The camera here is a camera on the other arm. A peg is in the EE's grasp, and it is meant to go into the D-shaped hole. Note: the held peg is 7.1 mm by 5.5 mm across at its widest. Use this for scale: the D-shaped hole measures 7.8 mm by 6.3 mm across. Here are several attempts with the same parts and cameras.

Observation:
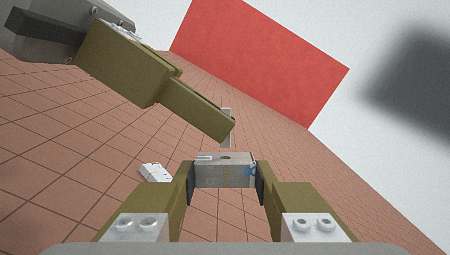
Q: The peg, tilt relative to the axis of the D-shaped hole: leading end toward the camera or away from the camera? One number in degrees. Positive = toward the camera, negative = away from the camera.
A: 0.0
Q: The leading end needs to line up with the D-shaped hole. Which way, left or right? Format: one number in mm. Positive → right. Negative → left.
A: -0.2
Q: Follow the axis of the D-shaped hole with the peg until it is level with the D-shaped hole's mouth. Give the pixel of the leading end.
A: (225, 157)

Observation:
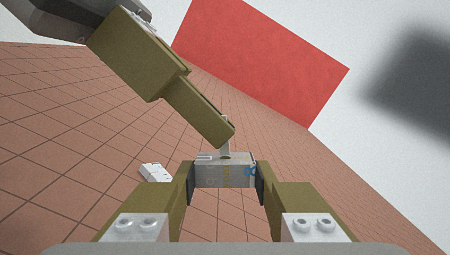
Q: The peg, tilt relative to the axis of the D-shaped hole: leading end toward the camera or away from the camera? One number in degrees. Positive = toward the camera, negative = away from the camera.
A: +1.0
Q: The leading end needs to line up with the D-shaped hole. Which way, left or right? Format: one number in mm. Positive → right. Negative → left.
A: -0.2
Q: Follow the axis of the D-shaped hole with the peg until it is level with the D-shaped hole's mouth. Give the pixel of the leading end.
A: (225, 157)

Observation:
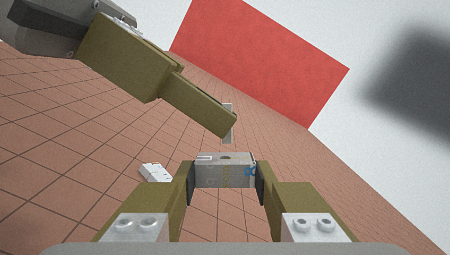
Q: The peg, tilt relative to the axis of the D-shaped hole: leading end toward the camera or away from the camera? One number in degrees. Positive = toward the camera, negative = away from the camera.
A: 0.0
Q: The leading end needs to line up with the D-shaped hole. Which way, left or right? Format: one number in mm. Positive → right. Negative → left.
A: -1.3
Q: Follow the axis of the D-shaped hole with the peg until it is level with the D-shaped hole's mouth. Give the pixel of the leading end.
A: (227, 157)
